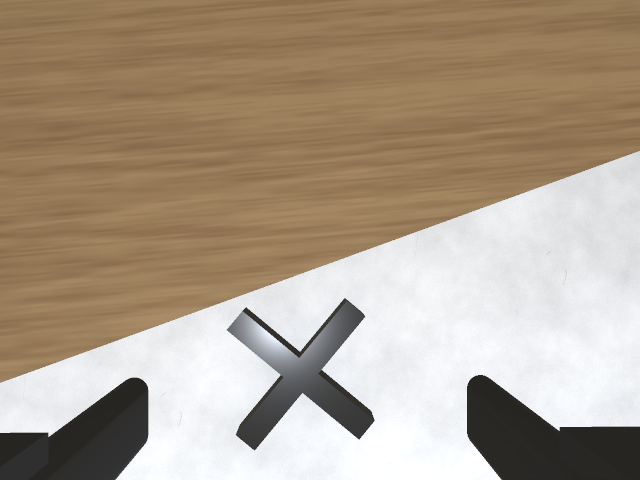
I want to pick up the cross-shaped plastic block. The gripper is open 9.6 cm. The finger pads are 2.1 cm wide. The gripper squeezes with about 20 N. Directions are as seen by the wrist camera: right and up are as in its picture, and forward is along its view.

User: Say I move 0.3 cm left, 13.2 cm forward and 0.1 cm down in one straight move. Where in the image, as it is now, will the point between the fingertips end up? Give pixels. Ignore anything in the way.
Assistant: (310, 320)

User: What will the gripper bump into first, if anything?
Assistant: Nothing
